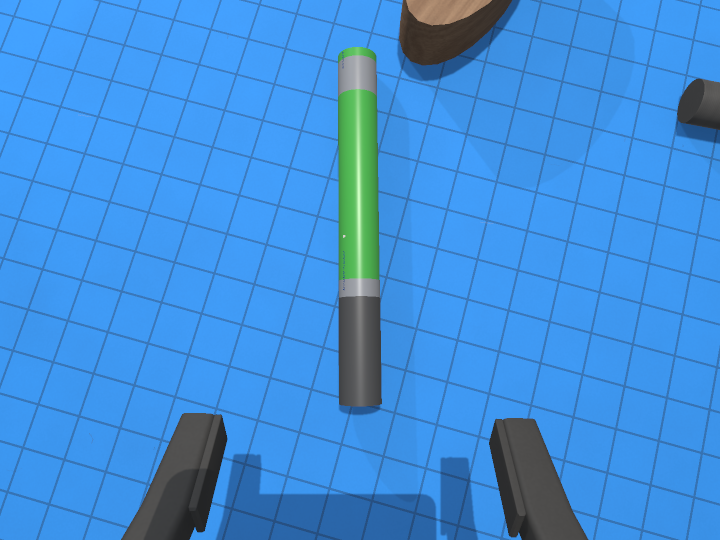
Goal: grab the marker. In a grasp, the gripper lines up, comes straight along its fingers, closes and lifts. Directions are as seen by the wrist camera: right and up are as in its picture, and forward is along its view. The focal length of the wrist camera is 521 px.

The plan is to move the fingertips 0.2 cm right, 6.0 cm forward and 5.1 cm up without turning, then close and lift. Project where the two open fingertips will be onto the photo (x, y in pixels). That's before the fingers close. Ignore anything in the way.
(273, 238) and (456, 241)

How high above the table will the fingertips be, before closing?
2.2 cm

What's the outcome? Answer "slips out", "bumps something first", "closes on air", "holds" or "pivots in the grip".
closes on air

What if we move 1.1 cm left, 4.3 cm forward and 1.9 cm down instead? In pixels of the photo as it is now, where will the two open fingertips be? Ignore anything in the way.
(224, 443) and (424, 446)

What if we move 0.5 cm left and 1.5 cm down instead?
(206, 483) and (472, 488)

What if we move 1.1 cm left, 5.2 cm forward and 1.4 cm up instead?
(231, 341) and (422, 344)

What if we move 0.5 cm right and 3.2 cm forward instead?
(269, 395) and (482, 398)

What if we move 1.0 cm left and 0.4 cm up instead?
(185, 410) and (451, 414)

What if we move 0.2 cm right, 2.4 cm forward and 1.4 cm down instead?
(251, 449) and (477, 453)

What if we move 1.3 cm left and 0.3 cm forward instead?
(176, 422) and (436, 426)
